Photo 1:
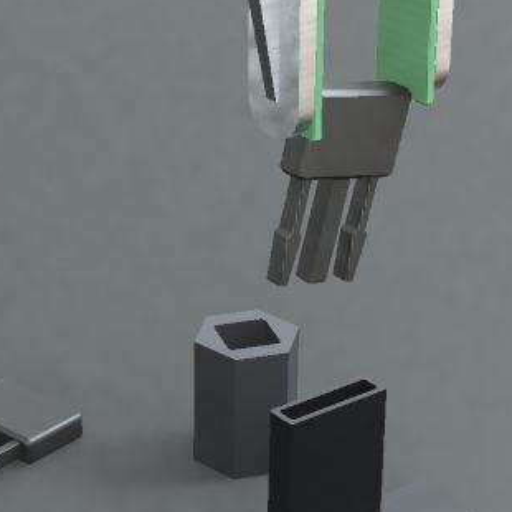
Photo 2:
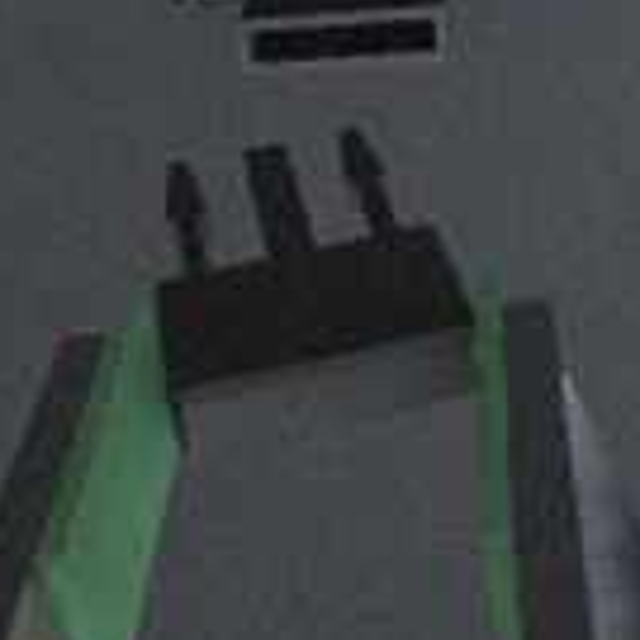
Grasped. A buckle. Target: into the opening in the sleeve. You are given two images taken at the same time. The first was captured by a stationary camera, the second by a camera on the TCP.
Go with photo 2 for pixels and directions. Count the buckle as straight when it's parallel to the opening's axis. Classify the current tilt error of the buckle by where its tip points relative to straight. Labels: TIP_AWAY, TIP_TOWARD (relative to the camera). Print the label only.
TIP_AWAY
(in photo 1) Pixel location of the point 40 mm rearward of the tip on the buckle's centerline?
x=353, y=100
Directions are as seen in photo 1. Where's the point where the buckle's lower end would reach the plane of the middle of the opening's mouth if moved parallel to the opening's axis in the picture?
x=305, y=407
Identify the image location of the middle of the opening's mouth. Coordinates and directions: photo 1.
x=328, y=399
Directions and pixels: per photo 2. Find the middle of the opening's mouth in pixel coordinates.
x=342, y=41
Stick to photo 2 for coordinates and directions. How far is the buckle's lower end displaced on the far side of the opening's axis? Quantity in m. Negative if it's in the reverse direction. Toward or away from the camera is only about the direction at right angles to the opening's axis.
+0.0018
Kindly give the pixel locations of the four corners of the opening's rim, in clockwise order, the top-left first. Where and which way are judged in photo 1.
x=278, y=411, x=364, y=378, x=378, y=387, x=292, y=420
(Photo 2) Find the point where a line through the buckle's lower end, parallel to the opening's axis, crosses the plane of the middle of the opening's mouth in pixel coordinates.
x=294, y=43
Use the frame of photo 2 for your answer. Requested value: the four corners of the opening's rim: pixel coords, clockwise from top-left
x=247, y=30, x=435, y=16, x=438, y=51, x=252, y=64
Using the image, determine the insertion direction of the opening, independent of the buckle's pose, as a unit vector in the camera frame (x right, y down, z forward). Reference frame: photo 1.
[0.00, 0.89, 0.46]
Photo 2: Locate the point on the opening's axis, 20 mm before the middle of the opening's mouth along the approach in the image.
x=330, y=112
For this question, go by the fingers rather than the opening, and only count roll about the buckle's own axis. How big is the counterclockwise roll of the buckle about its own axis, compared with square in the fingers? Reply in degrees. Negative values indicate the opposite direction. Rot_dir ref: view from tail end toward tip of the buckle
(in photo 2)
0
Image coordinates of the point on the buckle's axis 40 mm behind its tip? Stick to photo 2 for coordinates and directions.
x=327, y=377
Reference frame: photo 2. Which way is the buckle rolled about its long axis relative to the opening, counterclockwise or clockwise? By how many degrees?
Counterclockwise, 2°
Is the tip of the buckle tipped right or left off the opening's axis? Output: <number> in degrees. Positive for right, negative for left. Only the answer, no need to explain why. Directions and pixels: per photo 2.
-14
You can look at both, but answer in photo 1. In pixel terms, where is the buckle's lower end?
x=310, y=280
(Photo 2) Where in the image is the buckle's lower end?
x=266, y=161
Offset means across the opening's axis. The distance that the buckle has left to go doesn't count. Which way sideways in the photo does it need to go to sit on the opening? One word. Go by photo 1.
right
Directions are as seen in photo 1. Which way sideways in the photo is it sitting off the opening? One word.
left
